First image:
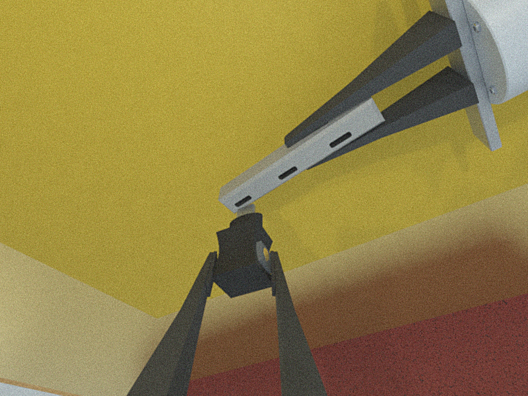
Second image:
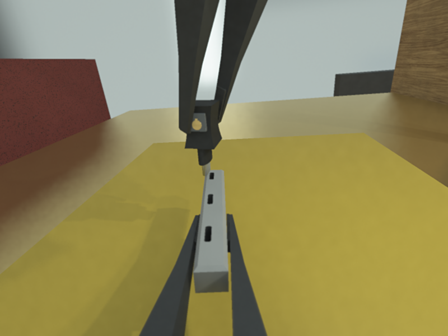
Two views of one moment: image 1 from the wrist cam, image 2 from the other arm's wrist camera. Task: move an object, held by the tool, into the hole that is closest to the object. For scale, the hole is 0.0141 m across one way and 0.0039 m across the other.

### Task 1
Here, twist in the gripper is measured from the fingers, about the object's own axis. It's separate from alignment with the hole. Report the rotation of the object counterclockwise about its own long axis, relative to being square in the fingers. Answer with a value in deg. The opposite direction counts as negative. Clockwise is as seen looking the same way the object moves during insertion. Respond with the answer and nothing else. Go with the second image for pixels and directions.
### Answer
26
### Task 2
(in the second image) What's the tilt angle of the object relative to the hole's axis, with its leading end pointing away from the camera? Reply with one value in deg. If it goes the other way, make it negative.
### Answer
0
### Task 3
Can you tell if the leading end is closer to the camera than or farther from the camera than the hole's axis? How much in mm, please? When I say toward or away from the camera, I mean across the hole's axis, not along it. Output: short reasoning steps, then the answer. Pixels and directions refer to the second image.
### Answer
The second image: leading end at (206, 172), hole at (211, 175)
The first image: leading end at (246, 208), hole at (243, 201)
Let g be the gap along the axis, d the offset away from the second image's camera, and s the offset to the right in the second image
s ≈ -4.1 mm
In the second image it looks 3.0 mm out along the axis: 0.9 g + 0.43 d = 3.0
In the first image it looks 2.7 mm across the axis (right is positive): -0.66 d - 0.75 s = 2.7
Solving: g = 3.1 mm, d = 0.6 mm
Final answer: Farther, 0.6 mm
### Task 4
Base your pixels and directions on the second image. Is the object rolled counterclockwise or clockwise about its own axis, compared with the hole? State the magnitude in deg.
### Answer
Clockwise, 13 deg
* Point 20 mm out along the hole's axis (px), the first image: (241, 221)
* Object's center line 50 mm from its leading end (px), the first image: (243, 268)
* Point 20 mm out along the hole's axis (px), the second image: (210, 154)
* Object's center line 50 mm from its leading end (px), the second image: (202, 114)
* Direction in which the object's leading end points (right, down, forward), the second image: [0.04, 0.91, 0.40]
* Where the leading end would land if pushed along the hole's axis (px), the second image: (206, 175)
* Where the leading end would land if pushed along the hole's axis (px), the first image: (246, 205)
